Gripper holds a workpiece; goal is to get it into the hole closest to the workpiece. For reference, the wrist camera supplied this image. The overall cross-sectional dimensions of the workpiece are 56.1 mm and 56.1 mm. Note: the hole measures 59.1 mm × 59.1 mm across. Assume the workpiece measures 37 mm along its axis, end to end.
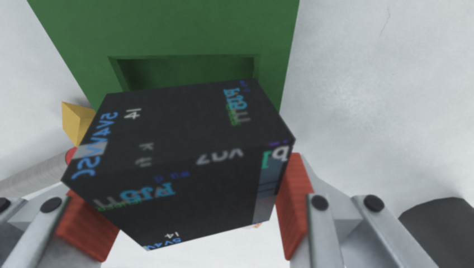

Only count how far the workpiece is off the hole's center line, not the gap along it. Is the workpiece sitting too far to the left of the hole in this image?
No

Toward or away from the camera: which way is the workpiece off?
Away from the camera

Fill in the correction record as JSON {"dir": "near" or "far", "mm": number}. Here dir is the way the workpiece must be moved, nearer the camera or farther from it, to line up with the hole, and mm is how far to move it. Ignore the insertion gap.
{"dir": "near", "mm": 3}

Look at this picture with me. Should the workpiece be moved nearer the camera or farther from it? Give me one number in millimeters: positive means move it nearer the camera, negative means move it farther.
+3 mm

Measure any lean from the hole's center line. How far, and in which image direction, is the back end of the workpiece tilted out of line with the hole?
11° to the right

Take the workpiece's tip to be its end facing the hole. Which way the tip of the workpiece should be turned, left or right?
It should be turned to the right.

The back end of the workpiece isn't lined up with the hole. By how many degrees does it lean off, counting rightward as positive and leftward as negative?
+11°
